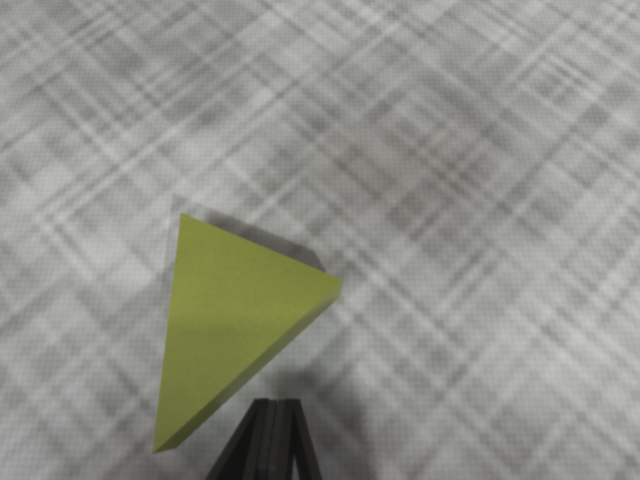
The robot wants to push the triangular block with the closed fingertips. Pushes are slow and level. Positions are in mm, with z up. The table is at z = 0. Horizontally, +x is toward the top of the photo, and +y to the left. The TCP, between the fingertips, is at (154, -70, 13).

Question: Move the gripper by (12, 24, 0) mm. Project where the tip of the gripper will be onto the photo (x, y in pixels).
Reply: (180, 366)

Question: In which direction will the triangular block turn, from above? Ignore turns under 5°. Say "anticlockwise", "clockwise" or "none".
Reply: clockwise
